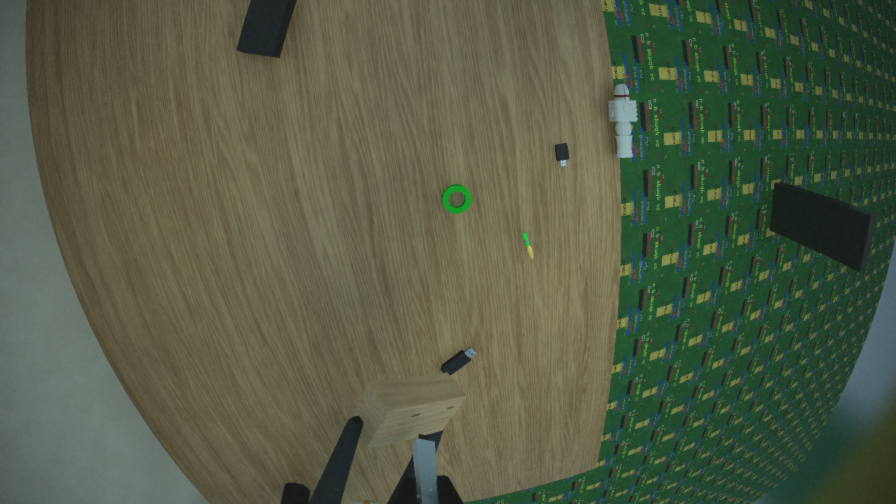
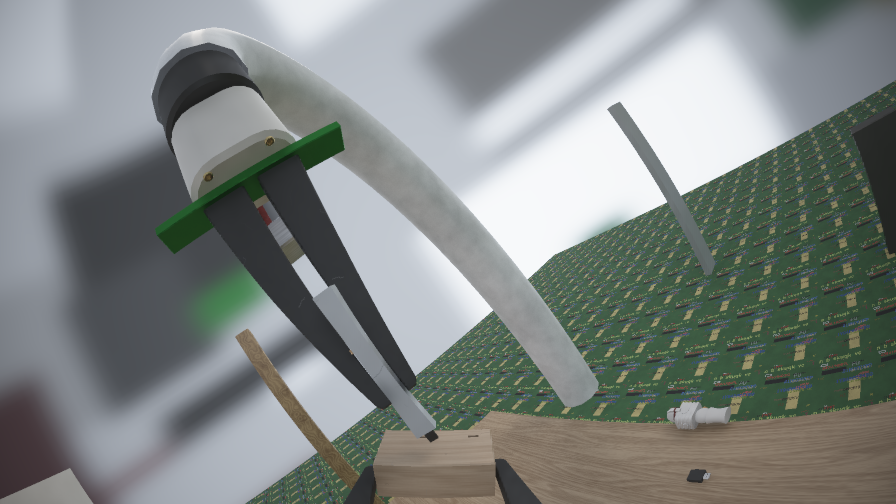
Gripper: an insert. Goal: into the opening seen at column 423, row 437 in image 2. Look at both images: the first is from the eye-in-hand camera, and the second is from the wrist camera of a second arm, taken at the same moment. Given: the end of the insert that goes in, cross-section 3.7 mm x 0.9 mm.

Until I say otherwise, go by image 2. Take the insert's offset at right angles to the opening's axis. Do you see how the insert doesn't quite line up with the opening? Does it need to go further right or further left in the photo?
It needs to go further left.
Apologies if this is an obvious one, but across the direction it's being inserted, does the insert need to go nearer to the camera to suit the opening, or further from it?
further
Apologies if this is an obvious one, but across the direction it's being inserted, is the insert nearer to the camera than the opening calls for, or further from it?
nearer
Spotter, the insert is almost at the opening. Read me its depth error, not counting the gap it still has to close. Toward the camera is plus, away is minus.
+10 mm
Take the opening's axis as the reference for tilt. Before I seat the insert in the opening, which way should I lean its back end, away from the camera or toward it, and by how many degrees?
Toward the camera, by 6 degrees.
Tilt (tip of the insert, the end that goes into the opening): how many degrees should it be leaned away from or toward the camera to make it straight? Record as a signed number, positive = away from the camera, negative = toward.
6°
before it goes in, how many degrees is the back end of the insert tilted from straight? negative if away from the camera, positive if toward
-6°
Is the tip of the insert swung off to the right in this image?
Yes.
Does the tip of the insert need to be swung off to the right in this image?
No.
